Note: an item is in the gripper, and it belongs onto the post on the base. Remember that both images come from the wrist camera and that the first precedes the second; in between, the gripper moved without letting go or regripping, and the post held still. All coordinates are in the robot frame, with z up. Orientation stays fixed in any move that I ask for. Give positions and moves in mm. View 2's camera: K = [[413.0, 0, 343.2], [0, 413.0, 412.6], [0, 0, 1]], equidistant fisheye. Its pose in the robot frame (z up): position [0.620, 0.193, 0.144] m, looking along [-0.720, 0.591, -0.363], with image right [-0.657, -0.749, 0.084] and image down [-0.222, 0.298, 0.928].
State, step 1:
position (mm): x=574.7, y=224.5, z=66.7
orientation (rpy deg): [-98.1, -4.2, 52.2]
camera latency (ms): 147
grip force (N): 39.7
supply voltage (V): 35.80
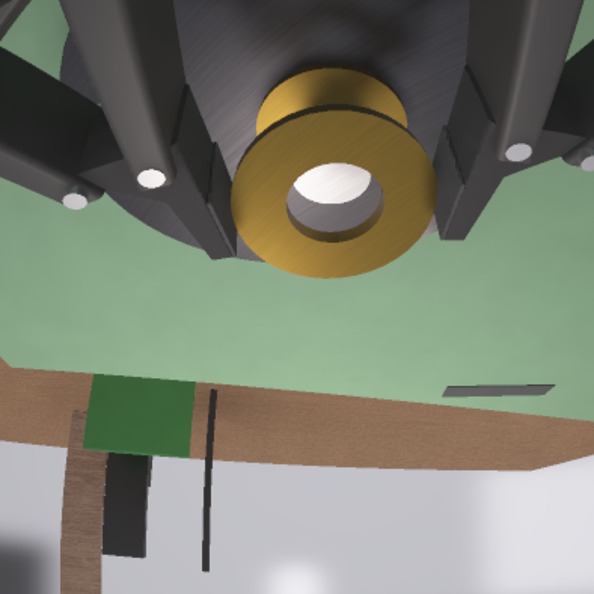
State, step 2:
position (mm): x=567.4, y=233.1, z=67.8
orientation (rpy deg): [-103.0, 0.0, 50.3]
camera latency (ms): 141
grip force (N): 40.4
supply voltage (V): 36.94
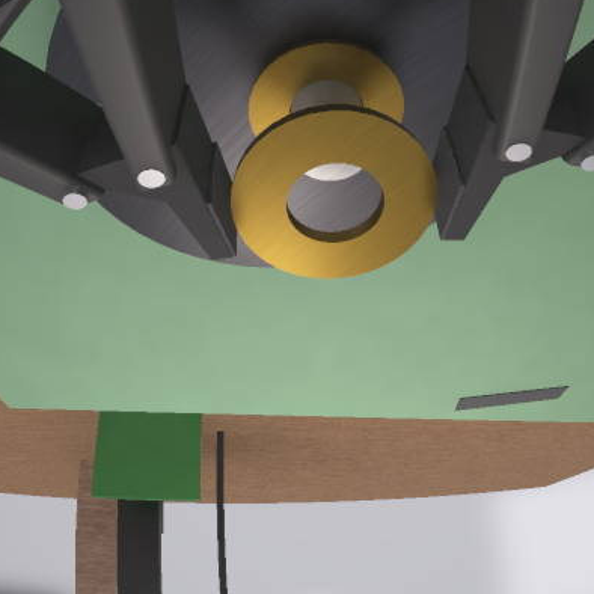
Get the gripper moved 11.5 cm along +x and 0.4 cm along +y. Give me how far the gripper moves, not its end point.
x=115.0, y=4.0, z=0.0

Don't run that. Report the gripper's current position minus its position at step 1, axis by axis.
x=-7.3, y=8.6, z=1.1

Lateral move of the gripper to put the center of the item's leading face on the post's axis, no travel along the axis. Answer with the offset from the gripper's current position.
x=0.5, y=-1.4, z=0.0
